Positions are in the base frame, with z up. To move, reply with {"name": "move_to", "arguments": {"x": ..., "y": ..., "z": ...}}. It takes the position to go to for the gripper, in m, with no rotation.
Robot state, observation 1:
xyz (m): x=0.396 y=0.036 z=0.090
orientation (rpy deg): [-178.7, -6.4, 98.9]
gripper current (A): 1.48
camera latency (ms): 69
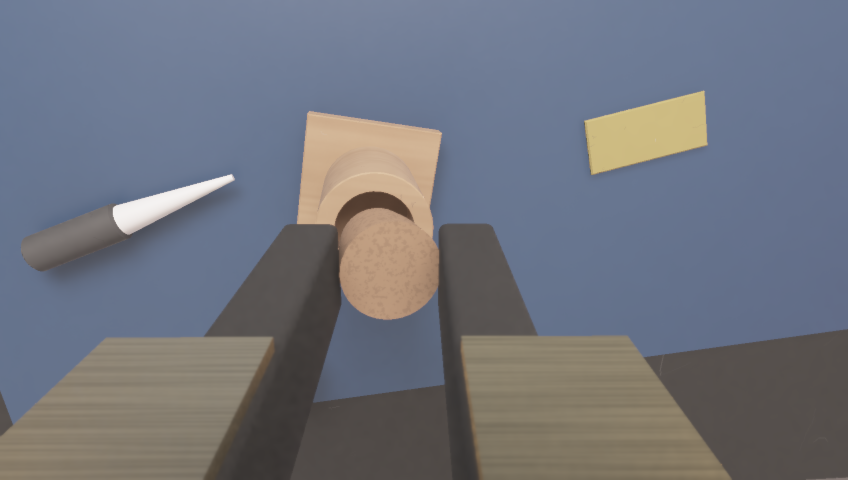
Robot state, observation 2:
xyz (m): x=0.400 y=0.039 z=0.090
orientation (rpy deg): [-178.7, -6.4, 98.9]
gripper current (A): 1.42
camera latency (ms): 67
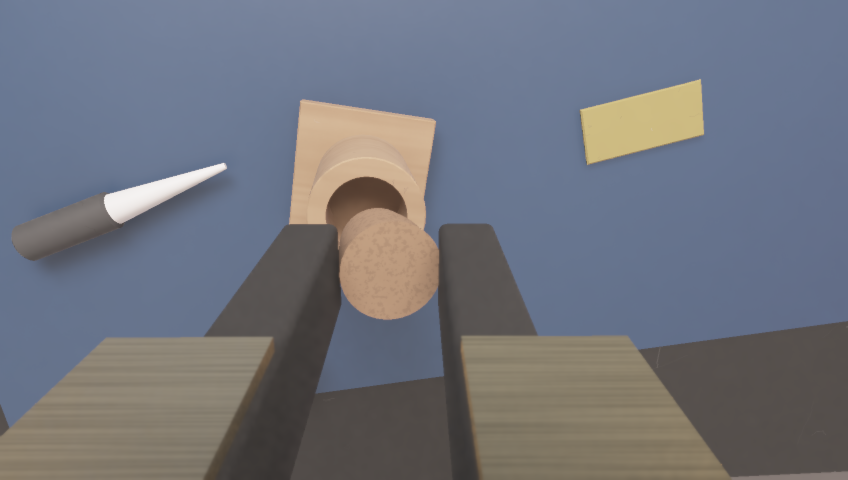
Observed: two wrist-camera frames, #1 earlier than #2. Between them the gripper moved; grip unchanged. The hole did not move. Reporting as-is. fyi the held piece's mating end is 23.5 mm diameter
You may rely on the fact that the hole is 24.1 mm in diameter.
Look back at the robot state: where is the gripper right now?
x=0.400 y=0.039 z=0.090
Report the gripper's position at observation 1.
x=0.396 y=0.036 z=0.090
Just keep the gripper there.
{"name": "move_to", "arguments": {"x": 0.400, "y": 0.039, "z": 0.090}}
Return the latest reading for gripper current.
1.42 A
